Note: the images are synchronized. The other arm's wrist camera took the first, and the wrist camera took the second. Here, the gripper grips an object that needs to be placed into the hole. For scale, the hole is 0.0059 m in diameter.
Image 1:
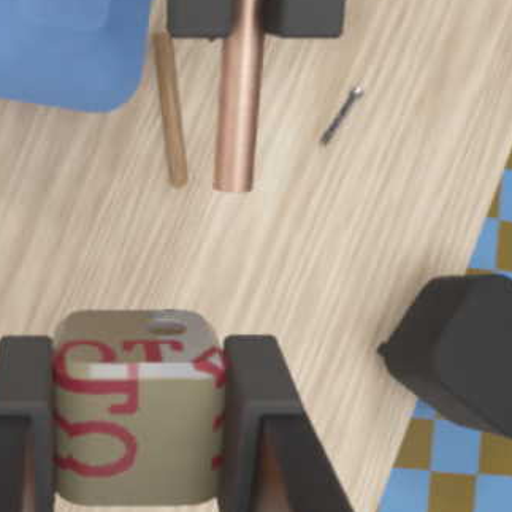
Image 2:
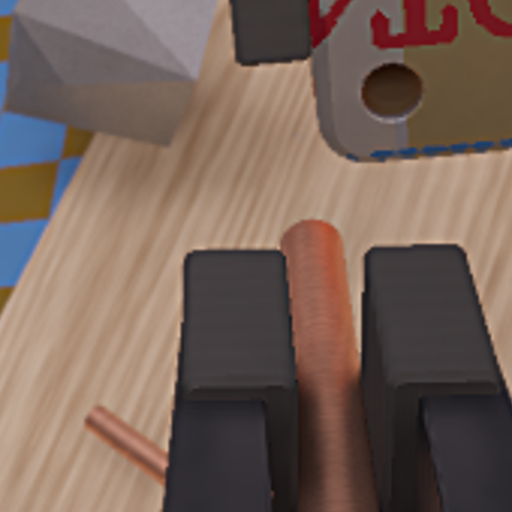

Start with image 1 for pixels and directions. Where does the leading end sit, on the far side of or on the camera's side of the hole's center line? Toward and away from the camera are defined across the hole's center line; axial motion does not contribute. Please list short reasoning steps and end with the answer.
Image 1: leading end at x=232, y=188, hole at x=165, y=326
Image 2: leading end at x=311, y=247, hole at x=392, y=92
Let g be the gap along the axis, d the offset away from image 1's camera, and s the offset to the right in image 1
s ≈ 8.4 mm
In image 1 it looks 19.7 mm out along the axis: 0.92 g + 0.38 d - 0.02 s = 19.7
In image 2 it looks 11.3 mm out along the axis: 0.43 g + 0.86 d - 0.28 s = 11.3
Solving: g = 19.0 mm, d = 6.4 mm
Answer: far side

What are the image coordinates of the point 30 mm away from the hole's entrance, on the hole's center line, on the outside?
x=173, y=111

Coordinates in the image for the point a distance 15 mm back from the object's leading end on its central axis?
x=240, y=78

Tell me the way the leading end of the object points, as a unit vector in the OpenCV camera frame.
[-0.01, 0.94, 0.35]

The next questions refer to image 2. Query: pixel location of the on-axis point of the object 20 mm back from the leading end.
x=324, y=378

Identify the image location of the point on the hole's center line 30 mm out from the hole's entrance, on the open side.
x=432, y=252

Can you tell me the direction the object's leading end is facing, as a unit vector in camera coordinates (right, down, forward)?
[0.00, -0.41, 0.91]

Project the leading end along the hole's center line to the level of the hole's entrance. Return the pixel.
x=300, y=149

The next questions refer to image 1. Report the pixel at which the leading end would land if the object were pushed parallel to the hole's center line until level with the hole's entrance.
x=225, y=312
